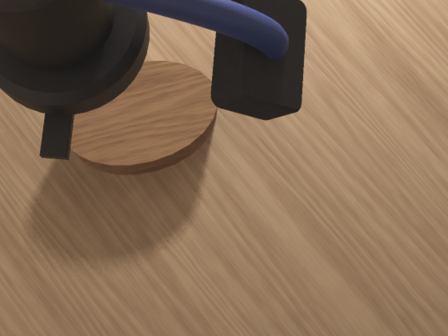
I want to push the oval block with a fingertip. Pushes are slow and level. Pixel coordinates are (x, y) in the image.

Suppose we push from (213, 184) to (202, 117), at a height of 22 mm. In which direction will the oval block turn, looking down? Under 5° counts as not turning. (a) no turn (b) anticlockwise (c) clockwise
b
